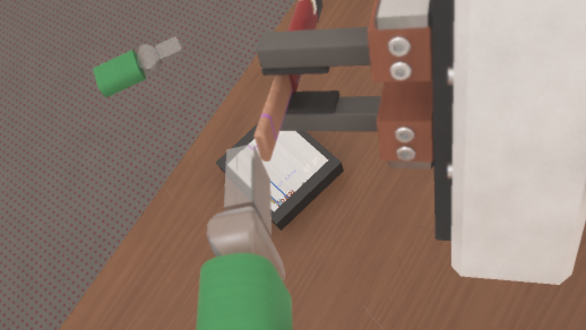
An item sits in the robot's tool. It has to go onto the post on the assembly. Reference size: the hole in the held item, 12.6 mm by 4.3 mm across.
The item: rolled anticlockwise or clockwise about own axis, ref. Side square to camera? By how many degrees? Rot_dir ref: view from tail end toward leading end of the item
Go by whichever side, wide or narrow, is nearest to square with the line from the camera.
anticlockwise, 19°
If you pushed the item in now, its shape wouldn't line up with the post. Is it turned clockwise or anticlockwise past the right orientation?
It's turned anticlockwise past it.
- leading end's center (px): (249, 164)
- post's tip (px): (262, 149)
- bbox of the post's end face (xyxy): [256, 136, 267, 161]
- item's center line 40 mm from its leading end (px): (247, 288)
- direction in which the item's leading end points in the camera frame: [-0.01, -0.75, 0.66]
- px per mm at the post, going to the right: 3.4
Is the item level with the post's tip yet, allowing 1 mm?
no
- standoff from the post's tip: 0.0073 m
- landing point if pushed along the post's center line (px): (255, 147)
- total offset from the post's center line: 0.0021 m
